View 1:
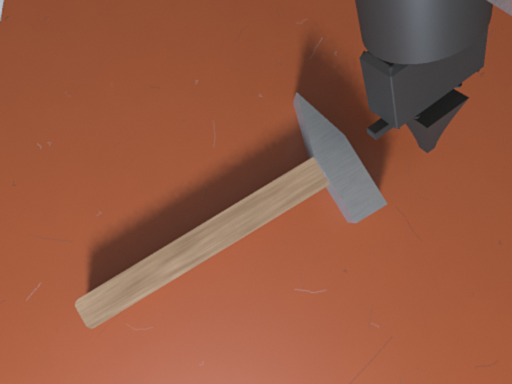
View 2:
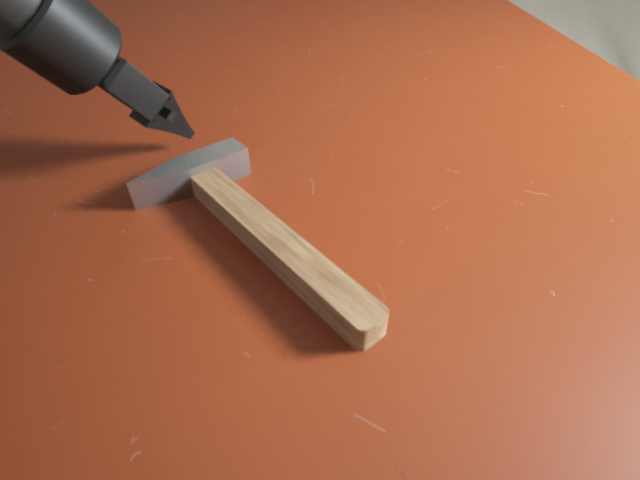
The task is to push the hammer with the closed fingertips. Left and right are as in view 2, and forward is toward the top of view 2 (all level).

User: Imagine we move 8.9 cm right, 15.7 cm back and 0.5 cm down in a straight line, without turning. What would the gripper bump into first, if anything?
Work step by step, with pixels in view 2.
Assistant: Path of the gripper's tip: [191, 135] to [262, 239]
Height above the table: 1.5 cm to 1.0 cm
After 4.5 cm, a finger hits the hammer at [185, 154].
Answer: The hammer
